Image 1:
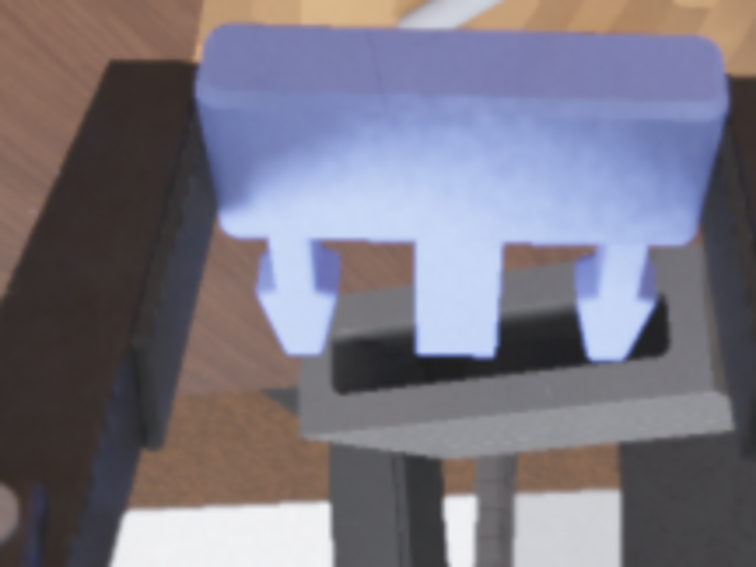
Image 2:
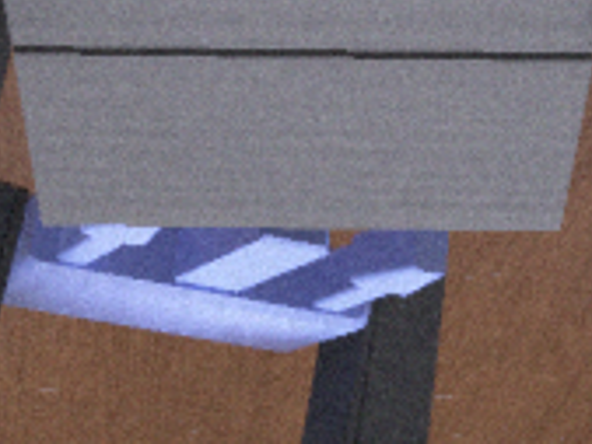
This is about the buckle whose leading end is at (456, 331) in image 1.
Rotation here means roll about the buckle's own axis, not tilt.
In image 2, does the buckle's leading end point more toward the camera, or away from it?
Toward
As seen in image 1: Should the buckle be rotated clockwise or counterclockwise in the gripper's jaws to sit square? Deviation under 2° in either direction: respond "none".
none
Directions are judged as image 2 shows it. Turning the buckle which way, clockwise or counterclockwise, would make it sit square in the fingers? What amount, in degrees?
0°
